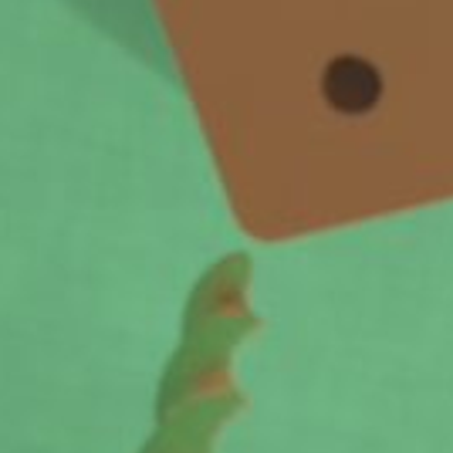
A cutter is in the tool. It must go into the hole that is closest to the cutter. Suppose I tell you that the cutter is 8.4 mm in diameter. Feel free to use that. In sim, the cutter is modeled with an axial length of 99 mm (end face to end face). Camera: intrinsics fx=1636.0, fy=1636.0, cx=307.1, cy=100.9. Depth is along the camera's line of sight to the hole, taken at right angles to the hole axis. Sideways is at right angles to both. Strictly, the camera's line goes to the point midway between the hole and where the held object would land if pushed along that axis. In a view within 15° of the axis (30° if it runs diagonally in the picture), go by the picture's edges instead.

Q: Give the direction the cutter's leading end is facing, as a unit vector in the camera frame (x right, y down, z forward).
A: [0.03, -0.20, 0.98]
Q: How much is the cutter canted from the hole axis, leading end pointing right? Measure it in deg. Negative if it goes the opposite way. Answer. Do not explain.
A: -5
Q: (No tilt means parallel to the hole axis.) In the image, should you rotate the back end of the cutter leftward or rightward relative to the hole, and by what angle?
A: Leftward, 5°
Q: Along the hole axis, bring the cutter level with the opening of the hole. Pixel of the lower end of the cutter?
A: (346, 83)
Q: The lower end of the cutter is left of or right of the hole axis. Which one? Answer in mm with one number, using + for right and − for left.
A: -0.6
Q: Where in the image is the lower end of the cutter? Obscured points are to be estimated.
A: (231, 284)
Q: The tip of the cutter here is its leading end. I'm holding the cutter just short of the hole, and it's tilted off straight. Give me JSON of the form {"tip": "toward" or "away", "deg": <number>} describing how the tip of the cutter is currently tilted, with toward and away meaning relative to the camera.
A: {"tip": "away", "deg": 10}
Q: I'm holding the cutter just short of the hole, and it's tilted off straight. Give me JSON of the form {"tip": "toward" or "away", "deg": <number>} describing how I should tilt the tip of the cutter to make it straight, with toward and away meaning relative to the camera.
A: {"tip": "toward", "deg": 10}
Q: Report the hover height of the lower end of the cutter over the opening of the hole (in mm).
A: 73.5 mm
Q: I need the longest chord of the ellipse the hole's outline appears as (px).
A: 62 px
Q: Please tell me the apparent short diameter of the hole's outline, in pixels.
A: 58 px
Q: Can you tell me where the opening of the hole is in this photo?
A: (350, 85)
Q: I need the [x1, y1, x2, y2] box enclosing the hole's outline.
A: [319, 55, 381, 114]
